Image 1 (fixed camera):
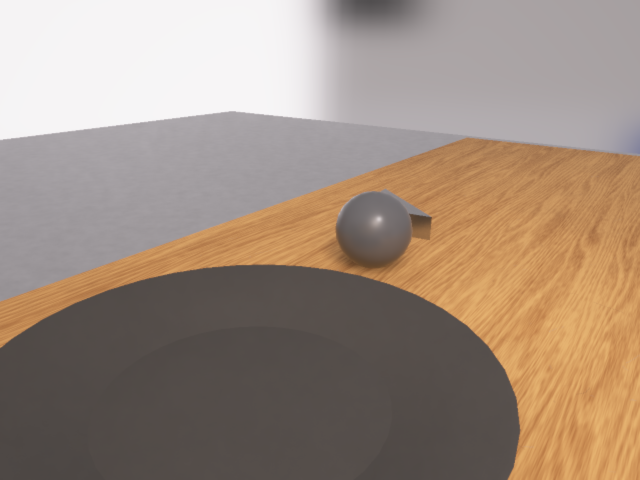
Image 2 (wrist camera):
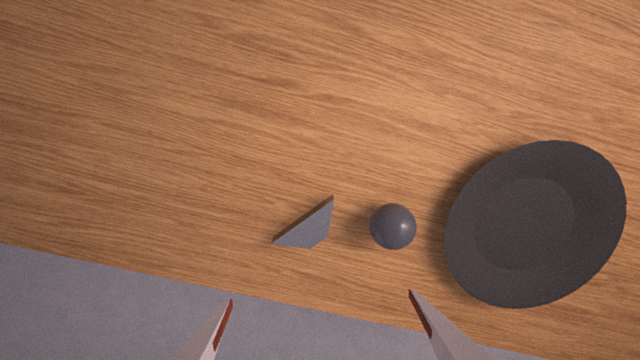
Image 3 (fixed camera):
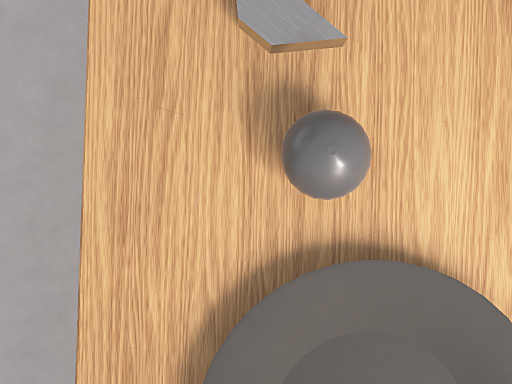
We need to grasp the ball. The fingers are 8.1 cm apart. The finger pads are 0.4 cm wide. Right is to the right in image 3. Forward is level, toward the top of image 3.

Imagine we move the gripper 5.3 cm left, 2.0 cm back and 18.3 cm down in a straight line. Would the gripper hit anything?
No.
